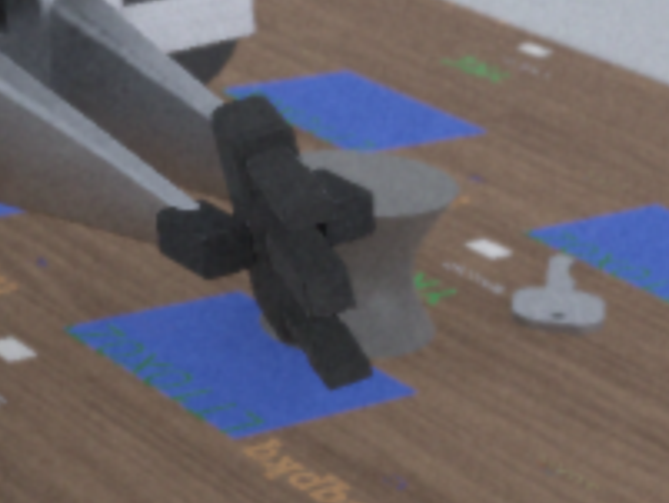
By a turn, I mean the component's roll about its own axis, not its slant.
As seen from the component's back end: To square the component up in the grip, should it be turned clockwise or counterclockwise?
counterclockwise
